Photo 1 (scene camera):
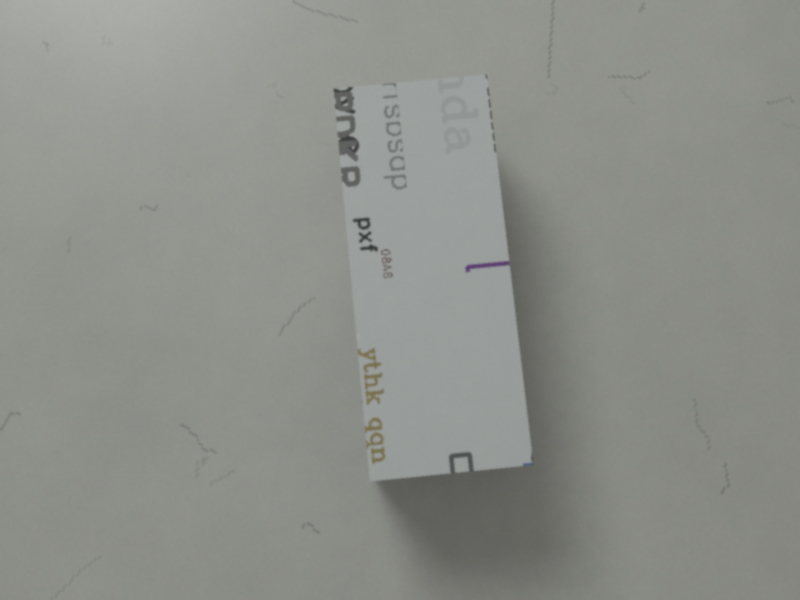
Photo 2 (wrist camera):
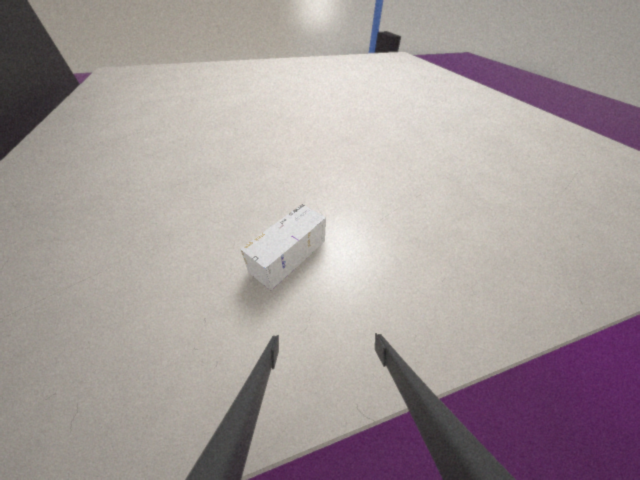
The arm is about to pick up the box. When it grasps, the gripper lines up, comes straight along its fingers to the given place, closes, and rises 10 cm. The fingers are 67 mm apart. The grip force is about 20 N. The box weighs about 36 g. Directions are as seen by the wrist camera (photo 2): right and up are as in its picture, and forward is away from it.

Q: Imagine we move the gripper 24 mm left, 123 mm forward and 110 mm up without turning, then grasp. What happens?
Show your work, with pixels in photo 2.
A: Open fingertips: (276, 207) and (331, 207)
Their height above the table: 39 mm
Way in: clear.
The fingers overlap it by 10 mm from their tips.
They meet a corner or a slope.
That's too steep for friction to hold.
Answer: It slips out of the fingers as they lift.

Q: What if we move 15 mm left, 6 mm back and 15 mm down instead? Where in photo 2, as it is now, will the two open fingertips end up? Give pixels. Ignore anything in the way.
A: (255, 368) and (355, 366)

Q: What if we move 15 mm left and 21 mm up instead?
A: (257, 312) and (353, 310)

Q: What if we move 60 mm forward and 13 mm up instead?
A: (289, 302) and (360, 301)

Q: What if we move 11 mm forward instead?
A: (281, 336) and (371, 335)
